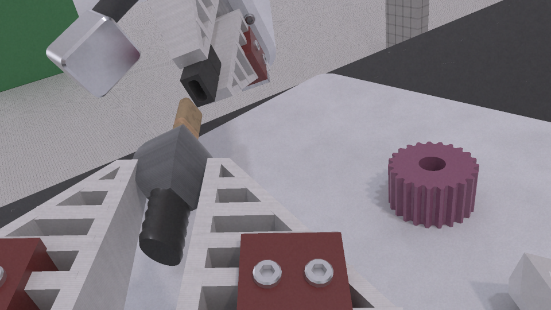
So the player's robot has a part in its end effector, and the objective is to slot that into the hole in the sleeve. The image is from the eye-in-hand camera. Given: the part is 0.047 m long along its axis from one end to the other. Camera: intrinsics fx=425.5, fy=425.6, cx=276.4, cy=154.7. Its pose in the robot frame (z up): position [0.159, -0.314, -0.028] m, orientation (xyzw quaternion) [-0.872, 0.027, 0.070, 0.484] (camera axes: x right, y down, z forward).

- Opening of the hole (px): [197, 91]
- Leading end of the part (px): [191, 108]
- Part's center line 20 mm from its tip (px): [180, 157]
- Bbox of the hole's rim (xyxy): [188, 80, 207, 101]
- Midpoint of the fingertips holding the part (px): [176, 174]
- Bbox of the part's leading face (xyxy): [179, 97, 202, 118]
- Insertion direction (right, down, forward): [-0.01, -0.67, 0.74]
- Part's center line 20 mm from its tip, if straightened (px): [179, 156]
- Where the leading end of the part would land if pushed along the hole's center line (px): [200, 71]

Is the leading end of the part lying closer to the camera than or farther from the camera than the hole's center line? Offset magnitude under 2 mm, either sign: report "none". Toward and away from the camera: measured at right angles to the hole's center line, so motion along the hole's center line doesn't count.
Closer

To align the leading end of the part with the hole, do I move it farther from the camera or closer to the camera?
Farther

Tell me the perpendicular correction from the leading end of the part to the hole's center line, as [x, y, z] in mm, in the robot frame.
[-2.8, 1.2, -6.8]

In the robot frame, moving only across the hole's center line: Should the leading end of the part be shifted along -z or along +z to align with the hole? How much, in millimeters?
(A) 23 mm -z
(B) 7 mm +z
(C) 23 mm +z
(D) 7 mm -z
D

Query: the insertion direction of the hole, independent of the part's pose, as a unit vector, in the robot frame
[0.00, 0.98, 0.17]

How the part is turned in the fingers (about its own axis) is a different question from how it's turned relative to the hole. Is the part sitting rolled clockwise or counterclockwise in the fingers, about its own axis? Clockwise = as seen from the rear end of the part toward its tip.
Counterclockwise

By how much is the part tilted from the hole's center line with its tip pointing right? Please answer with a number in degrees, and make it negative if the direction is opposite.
-1

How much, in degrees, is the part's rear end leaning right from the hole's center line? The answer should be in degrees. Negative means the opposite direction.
1

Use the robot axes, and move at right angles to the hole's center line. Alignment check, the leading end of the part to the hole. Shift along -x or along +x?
-x

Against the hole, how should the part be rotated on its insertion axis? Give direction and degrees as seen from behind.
Clockwise 7°

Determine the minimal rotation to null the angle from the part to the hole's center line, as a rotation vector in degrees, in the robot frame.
[-1, 0, 0]
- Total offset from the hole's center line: 7 mm
